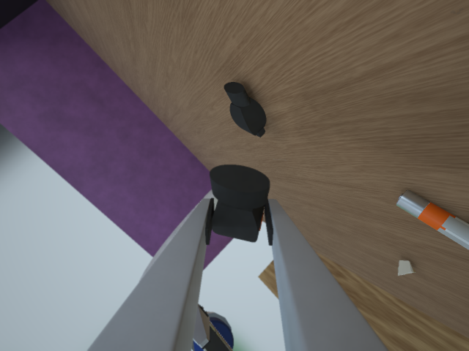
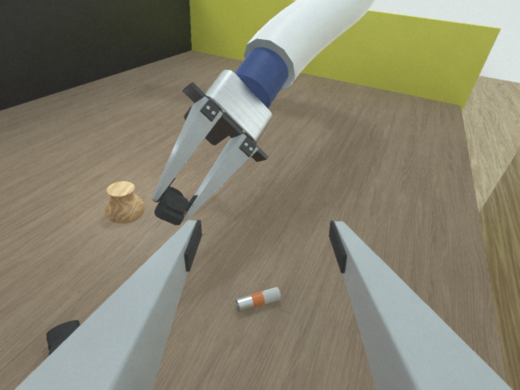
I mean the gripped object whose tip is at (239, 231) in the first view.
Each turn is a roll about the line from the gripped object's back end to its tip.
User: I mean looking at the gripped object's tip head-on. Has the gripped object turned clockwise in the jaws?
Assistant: no
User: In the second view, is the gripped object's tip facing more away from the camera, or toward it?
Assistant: toward
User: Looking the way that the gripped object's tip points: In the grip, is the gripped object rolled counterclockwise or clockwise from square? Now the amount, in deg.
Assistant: 13° clockwise
